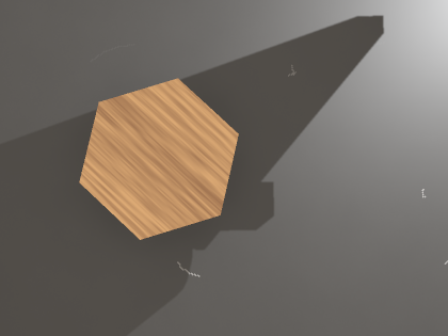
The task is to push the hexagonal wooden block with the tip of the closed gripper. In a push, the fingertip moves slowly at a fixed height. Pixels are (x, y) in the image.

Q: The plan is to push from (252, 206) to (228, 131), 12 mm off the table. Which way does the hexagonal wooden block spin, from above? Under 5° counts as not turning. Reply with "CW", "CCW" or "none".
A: CCW
